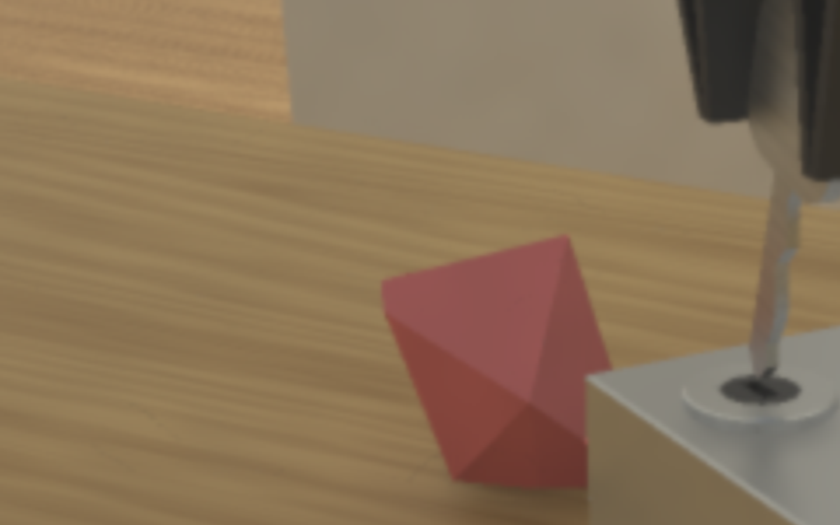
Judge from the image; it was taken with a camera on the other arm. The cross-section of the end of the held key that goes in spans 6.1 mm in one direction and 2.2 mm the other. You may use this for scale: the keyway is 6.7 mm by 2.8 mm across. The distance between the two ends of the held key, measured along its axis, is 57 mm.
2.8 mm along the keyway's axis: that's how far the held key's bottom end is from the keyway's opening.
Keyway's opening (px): (760, 389)
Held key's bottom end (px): (762, 373)
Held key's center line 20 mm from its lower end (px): (779, 256)
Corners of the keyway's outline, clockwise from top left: (740, 384), (756, 380), (780, 395), (764, 399)
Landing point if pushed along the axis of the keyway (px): (762, 391)
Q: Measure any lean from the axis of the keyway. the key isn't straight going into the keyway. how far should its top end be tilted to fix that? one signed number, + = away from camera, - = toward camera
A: +12°
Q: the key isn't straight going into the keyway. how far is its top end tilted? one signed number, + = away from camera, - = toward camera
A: -12°
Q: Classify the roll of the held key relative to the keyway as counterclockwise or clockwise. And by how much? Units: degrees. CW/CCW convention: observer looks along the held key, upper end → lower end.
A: Hard to tell from this view: somewhere between 13 degrees clockwise and 27 degrees counterclockwise. A closer look or another angle would help.
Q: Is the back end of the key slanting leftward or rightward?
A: It slants rightward.
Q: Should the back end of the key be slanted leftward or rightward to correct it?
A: It should be slanted leftward.
